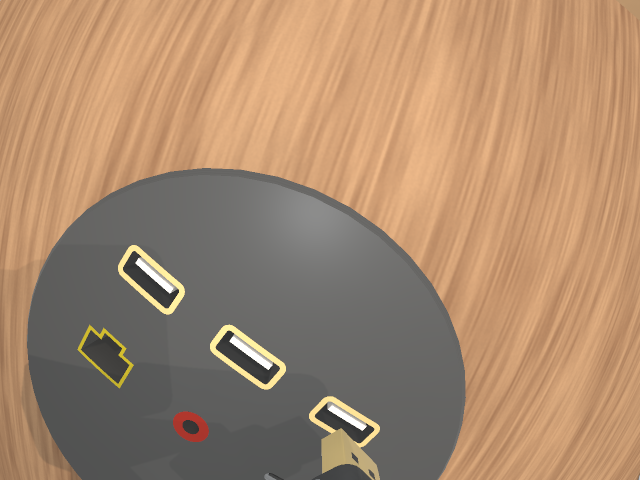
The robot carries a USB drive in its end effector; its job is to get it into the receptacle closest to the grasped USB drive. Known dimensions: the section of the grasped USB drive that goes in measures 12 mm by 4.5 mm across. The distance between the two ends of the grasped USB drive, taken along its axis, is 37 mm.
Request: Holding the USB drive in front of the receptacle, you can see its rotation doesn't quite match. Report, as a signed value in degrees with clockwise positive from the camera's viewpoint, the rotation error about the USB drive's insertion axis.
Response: +16 degrees
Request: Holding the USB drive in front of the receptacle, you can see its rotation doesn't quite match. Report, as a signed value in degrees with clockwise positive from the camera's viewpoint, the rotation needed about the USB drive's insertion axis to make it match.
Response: -16 degrees
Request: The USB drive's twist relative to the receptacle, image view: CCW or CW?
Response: CW
